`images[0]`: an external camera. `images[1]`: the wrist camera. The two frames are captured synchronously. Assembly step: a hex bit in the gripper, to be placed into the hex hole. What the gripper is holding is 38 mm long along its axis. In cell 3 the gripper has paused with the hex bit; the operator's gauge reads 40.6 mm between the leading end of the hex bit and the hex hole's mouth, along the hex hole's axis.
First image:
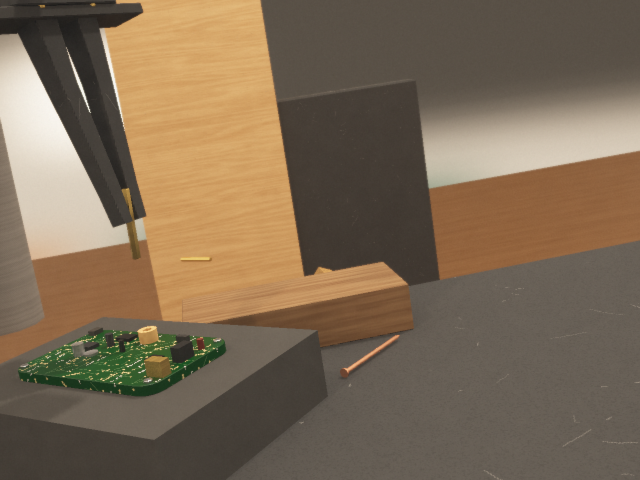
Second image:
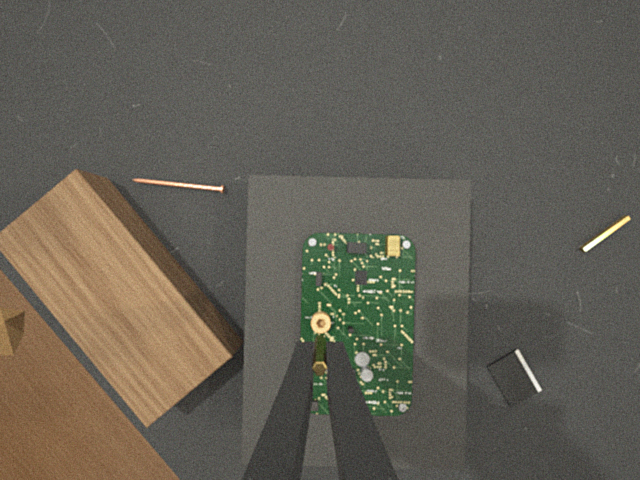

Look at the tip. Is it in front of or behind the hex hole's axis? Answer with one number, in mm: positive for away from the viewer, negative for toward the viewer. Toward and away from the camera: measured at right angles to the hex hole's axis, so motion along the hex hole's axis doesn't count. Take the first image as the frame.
-2.2
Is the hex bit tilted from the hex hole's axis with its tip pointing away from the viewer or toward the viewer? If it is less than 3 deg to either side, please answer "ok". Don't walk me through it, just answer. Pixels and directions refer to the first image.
ok
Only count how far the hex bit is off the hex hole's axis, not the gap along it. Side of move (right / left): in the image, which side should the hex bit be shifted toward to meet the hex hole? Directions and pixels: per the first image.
Left
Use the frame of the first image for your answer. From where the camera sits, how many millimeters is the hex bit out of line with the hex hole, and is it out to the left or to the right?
2.1 mm, to the right
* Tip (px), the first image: (136, 258)
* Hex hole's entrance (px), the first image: (147, 329)
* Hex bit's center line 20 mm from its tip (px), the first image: (130, 222)
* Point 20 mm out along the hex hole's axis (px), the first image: (139, 294)
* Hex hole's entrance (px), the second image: (320, 323)
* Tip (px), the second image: (320, 339)
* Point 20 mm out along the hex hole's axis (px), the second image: (320, 333)
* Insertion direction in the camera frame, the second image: [0.01, 0.01, 1.00]
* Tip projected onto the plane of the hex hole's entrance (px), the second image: (320, 317)
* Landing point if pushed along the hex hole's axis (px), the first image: (151, 329)
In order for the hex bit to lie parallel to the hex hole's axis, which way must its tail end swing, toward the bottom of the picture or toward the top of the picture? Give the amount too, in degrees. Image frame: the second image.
2 deg down
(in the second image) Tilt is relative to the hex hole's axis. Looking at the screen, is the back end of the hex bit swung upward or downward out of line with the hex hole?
upward
